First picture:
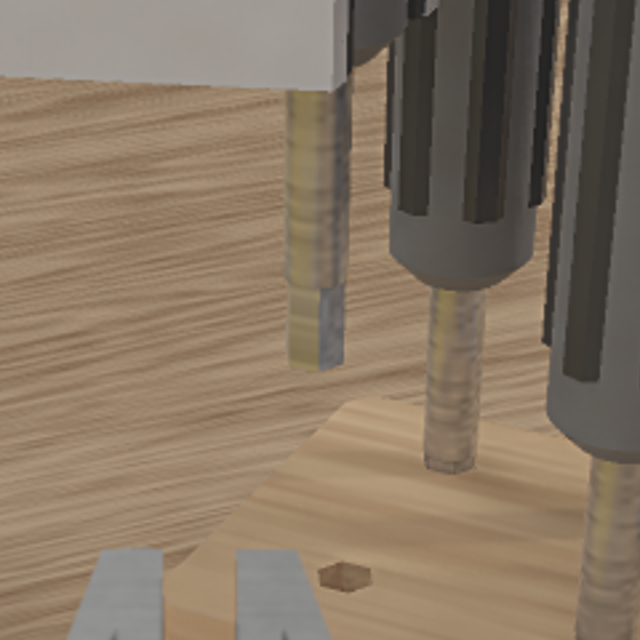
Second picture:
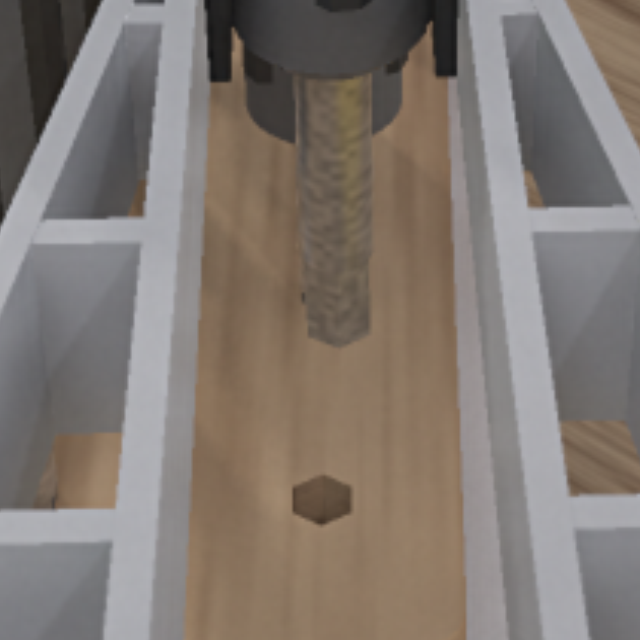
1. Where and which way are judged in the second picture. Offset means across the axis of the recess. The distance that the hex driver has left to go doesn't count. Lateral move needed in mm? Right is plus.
-2.1 mm
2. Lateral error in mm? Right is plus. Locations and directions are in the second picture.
2.1 mm
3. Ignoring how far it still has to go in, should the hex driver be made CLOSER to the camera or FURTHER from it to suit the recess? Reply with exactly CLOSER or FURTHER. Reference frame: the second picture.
FURTHER
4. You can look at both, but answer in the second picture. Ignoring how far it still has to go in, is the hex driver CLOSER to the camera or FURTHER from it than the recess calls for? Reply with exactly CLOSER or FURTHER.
CLOSER
